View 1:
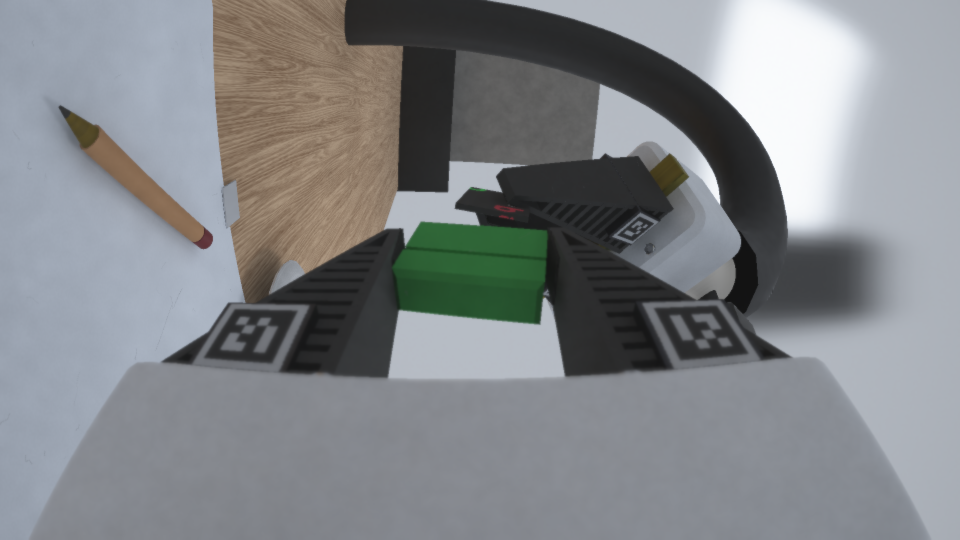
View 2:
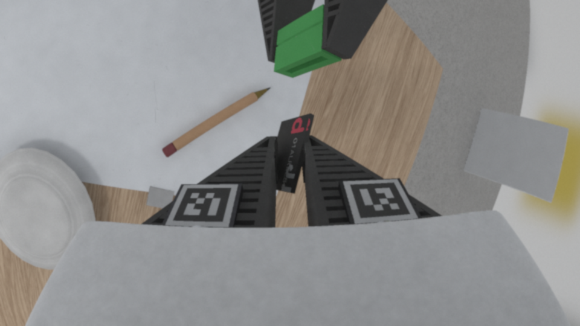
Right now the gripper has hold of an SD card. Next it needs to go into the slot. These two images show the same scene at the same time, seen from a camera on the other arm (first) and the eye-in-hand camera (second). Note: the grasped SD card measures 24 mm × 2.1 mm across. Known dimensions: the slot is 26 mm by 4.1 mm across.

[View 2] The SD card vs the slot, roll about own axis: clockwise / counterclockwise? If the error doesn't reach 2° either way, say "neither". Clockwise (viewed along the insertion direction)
Counterclockwise
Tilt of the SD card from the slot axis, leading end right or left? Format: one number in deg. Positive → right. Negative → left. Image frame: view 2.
+9.8
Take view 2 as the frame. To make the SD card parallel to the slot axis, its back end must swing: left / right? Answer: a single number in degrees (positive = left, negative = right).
-9.8
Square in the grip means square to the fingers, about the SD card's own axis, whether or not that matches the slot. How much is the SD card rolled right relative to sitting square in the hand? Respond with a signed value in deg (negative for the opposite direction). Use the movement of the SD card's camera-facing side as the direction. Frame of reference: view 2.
+31.3
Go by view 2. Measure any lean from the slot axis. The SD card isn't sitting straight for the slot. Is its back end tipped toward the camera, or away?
Toward
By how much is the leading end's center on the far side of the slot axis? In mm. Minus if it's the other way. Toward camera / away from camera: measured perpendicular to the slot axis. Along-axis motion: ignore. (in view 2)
-0.2
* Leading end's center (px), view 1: (491, 212)
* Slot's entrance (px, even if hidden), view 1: (482, 245)
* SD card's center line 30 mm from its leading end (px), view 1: (500, 195)
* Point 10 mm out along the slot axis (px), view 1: (488, 228)
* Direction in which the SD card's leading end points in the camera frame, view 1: [-0.14, 0.35, -0.93]
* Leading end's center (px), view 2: (296, 118)
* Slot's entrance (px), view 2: (305, 66)
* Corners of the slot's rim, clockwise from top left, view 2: (284, 71), (321, 56), (328, 59), (291, 74)
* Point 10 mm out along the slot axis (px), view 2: (303, 86)
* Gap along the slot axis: 24.9 mm
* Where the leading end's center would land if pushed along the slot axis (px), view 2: (300, 65)
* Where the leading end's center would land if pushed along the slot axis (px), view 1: (478, 250)
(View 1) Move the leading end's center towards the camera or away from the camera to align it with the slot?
Towards
